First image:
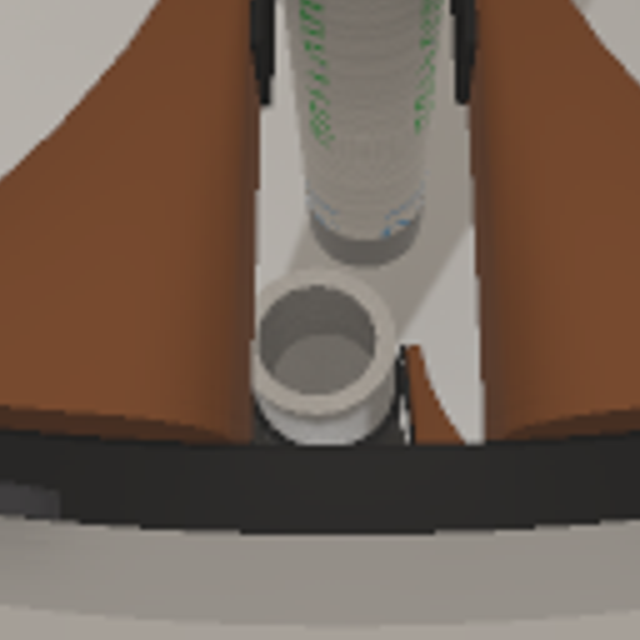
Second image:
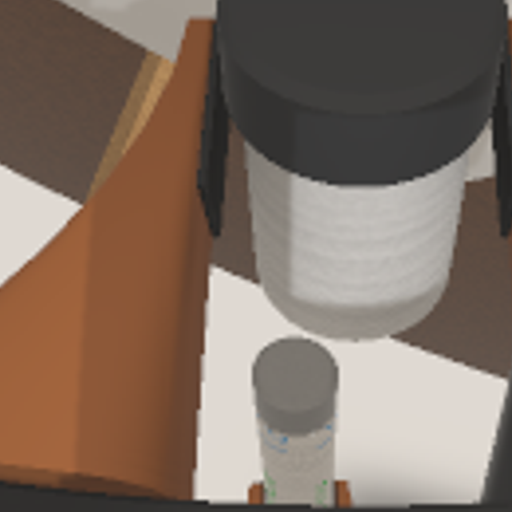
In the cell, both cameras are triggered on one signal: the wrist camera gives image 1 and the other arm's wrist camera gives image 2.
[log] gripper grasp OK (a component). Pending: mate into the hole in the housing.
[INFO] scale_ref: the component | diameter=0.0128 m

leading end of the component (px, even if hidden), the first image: (365, 218)
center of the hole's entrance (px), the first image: (316, 340)
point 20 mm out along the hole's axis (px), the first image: (308, 302)
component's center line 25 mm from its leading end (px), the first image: (364, 136)
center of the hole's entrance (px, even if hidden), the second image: (353, 257)
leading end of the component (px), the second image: (294, 370)
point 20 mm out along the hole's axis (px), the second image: (350, 339)
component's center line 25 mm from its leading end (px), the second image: (297, 435)
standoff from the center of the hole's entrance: 38.6 mm
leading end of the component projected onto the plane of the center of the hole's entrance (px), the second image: (286, 225)
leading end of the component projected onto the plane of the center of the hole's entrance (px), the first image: (369, 307)
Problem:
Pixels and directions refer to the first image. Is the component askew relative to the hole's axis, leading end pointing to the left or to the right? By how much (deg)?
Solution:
left, 1 degree
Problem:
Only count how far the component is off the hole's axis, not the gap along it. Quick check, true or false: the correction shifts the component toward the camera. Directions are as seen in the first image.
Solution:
True
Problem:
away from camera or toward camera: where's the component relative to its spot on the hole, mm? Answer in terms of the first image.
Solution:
away from camera, 4.0 mm
